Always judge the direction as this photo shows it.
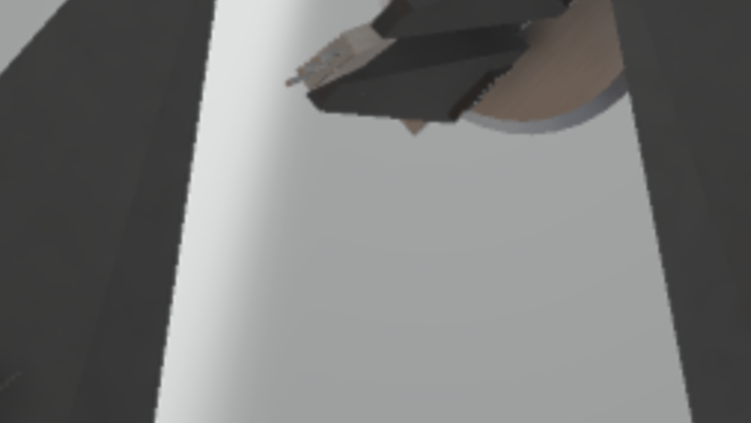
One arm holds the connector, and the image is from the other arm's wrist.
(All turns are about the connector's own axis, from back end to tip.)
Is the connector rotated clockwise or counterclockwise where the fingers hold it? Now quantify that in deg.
Clockwise, 8 degrees
